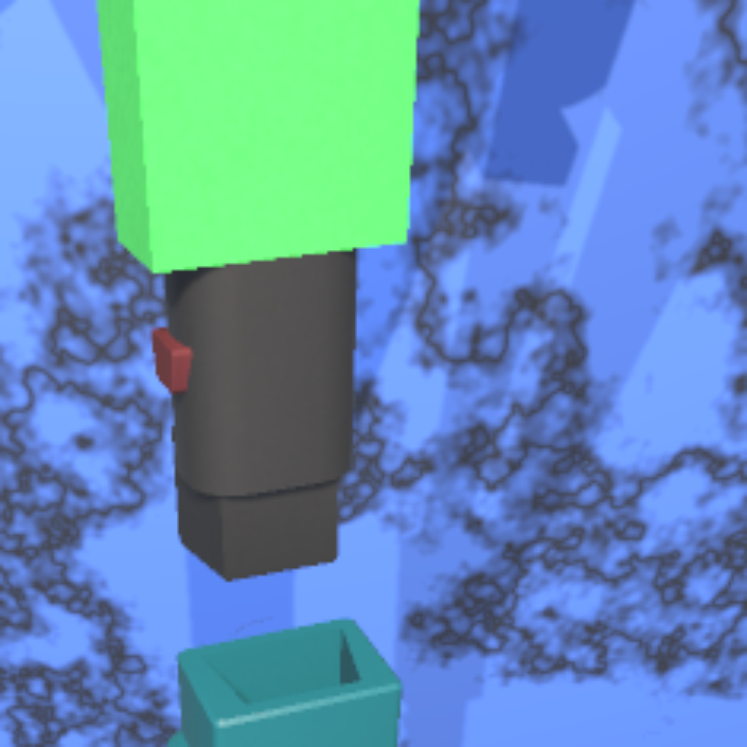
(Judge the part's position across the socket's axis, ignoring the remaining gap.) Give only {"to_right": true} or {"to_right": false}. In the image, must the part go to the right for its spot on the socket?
{"to_right": true}
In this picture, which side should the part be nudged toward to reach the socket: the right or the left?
It should be nudged toward the right.
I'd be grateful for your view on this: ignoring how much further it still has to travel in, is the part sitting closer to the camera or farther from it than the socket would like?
farther
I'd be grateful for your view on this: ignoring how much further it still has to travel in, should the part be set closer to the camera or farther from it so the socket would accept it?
closer
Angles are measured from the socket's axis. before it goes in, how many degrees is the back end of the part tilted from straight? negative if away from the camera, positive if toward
-3°
